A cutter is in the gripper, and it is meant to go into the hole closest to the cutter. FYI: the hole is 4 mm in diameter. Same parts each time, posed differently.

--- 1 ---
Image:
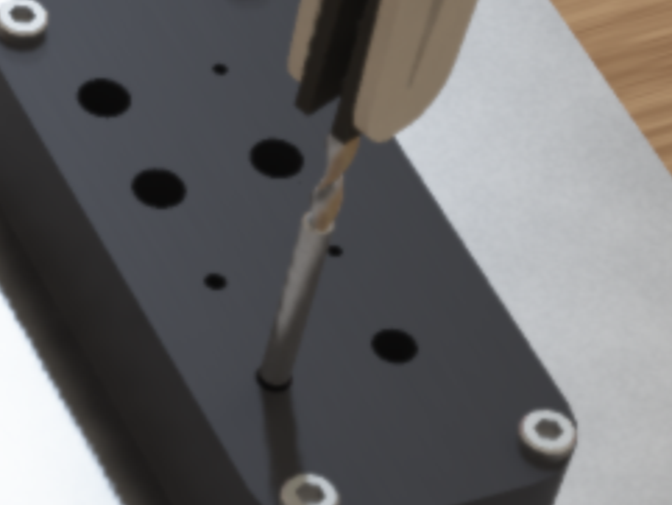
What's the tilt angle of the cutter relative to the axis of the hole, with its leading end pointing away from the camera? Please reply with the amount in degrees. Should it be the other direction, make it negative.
0.0

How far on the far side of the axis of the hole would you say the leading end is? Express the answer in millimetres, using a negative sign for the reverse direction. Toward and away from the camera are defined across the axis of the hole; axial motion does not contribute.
0.0

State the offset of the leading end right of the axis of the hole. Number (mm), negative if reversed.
0.0

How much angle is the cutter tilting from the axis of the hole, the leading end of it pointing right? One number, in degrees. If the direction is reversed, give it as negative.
0.0

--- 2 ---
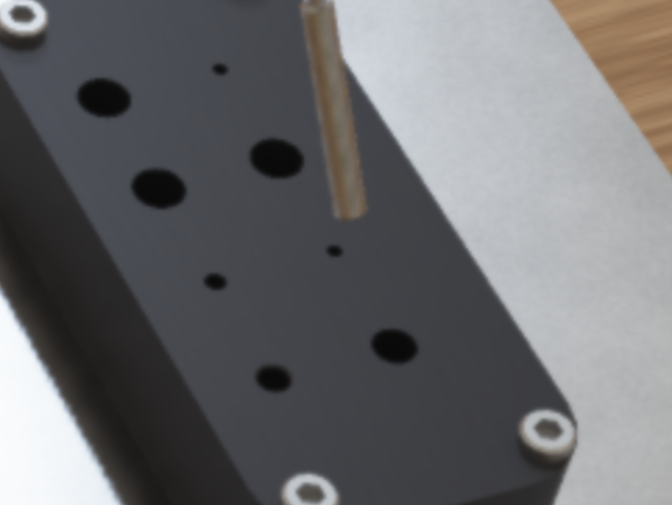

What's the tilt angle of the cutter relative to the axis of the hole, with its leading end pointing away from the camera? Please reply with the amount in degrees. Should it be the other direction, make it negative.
-14.2

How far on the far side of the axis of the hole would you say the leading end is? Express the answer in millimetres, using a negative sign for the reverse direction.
-0.4

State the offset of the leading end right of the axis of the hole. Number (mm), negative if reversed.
3.2

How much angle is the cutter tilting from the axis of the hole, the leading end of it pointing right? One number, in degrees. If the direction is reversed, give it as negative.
21.7

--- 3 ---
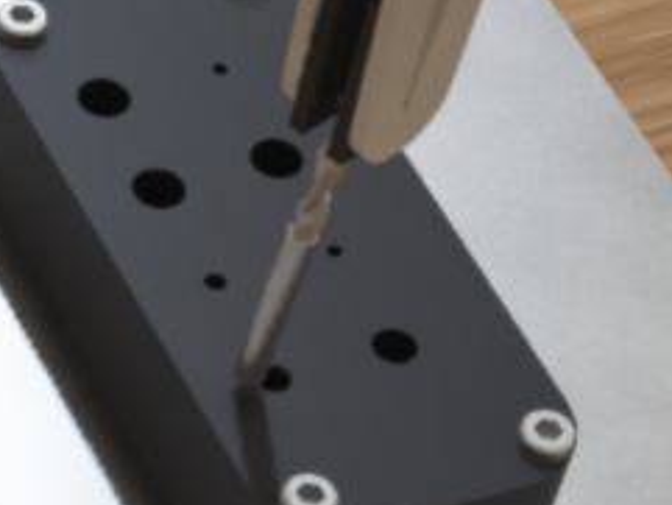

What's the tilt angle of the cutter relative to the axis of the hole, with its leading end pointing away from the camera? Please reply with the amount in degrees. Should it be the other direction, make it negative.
2.1

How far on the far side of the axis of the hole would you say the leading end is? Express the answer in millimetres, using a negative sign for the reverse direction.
-2.1

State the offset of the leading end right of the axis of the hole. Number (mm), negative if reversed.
-2.9

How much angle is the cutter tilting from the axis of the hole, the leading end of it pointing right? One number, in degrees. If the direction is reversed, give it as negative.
-3.3

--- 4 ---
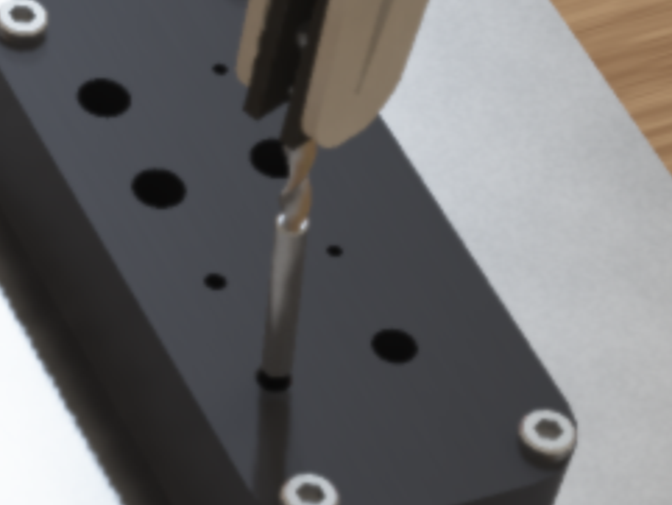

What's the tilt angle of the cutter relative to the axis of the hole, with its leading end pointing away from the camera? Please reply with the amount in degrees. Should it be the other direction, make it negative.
5.2

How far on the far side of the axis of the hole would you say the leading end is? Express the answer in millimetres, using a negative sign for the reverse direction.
0.0

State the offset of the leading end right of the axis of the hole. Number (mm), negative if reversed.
0.0

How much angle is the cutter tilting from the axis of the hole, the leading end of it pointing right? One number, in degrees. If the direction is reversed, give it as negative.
6.1

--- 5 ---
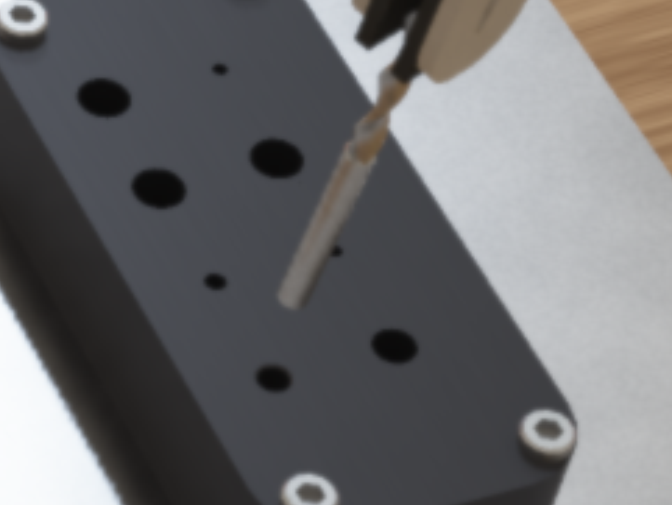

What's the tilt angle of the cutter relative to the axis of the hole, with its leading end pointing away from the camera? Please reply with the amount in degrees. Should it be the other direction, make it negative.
3.1

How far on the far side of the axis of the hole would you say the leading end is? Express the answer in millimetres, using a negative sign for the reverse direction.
-5.0

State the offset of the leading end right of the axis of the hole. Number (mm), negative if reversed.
-0.5

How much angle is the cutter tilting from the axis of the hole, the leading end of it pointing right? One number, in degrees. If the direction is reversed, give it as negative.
-5.9

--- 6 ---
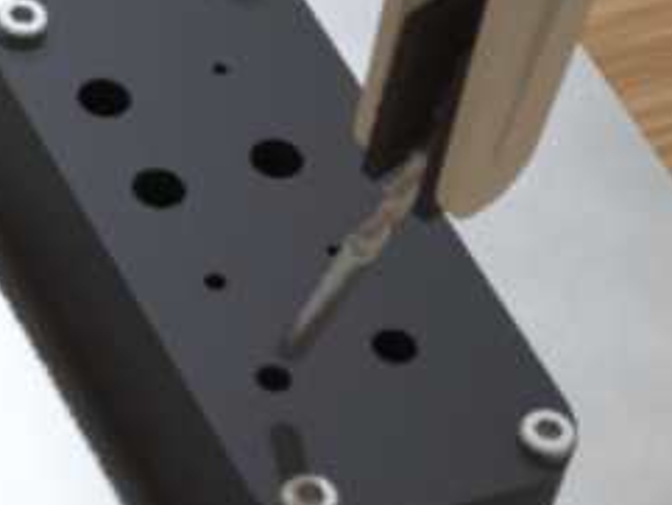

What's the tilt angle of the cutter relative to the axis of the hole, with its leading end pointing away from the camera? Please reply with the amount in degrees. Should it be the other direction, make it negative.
13.0

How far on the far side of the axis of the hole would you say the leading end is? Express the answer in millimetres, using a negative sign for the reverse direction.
-1.5

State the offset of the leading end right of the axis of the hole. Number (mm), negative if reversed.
0.9

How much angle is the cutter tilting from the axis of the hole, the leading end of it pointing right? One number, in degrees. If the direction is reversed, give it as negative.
-9.4

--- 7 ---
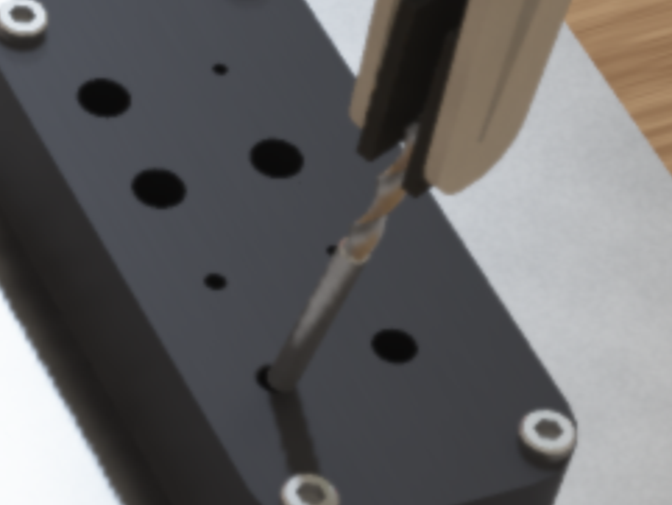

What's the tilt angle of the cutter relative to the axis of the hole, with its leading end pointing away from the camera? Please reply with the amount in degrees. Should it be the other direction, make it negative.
3.9

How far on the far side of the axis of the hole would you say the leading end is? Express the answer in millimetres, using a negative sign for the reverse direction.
-0.5

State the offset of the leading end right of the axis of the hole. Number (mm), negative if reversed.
0.9

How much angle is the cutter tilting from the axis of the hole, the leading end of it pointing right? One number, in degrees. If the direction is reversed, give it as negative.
-8.3

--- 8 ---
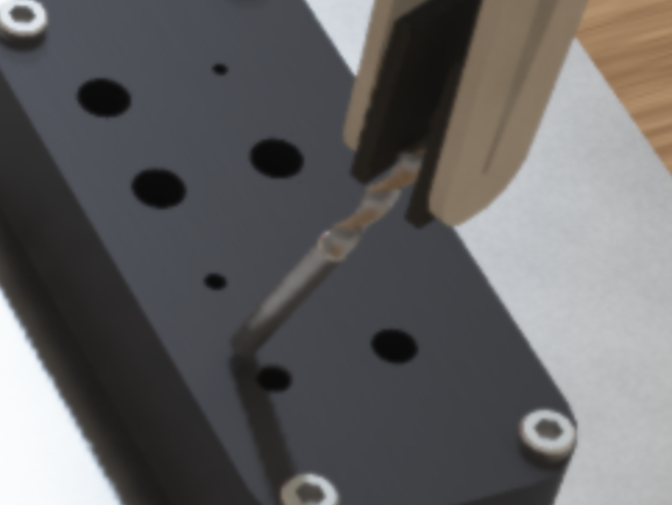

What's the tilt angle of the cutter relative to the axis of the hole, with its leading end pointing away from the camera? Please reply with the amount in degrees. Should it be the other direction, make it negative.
11.6

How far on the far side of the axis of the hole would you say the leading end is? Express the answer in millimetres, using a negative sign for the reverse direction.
2.8

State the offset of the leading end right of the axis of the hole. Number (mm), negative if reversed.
-4.6

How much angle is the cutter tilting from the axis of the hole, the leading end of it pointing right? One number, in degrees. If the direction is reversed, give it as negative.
-14.9
